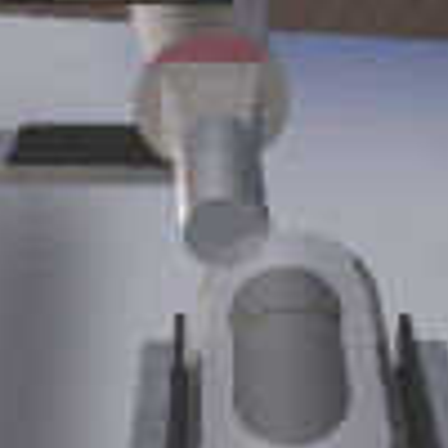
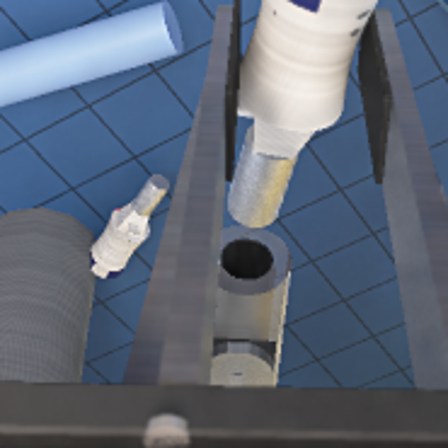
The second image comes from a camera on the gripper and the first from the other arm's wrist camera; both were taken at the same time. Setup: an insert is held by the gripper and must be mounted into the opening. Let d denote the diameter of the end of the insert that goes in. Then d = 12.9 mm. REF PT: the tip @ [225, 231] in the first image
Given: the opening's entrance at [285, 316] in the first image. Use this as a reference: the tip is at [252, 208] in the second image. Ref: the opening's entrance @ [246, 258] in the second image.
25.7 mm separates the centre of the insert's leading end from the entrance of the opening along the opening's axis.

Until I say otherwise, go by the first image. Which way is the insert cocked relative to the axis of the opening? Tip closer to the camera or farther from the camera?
farther

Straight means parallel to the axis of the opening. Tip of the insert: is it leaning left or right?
Right.

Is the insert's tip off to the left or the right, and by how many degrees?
The right, 3°

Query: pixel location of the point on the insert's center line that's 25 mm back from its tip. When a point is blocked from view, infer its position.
[215, 143]

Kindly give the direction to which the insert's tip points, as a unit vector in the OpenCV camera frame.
[0.06, 0.58, -0.81]

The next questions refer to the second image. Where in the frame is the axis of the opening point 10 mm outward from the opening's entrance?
[249, 231]

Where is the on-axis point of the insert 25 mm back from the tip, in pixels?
[275, 133]

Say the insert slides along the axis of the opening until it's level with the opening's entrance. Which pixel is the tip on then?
[245, 281]

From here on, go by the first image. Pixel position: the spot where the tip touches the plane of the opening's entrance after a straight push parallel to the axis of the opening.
[225, 316]
